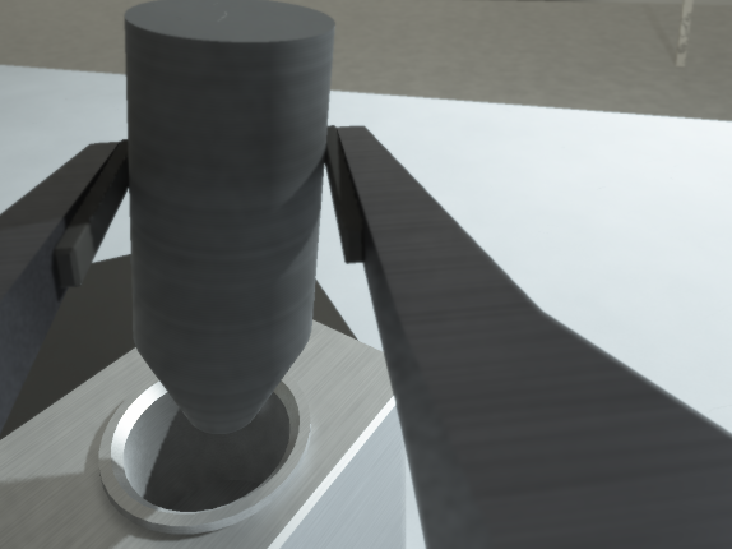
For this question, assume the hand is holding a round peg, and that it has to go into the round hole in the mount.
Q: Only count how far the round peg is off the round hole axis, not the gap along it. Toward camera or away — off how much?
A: 7.0 mm toward the camera.

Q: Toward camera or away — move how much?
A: 7.0 mm away from the camera.

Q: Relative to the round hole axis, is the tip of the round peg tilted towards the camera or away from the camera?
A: away

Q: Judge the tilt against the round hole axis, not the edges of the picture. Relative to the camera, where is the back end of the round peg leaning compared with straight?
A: Toward the camera

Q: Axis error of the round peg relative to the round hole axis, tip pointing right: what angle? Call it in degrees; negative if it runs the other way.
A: -6

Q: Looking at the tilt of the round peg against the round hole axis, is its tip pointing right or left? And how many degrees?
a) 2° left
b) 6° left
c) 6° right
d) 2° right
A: b
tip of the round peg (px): (222, 403)
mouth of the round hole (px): (207, 427)
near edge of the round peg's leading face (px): (226, 433)
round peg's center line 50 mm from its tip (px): (229, 152)
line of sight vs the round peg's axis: 45°
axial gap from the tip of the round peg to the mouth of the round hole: 11.2 mm
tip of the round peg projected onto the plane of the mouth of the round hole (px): (227, 452)
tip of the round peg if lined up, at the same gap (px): (202, 380)
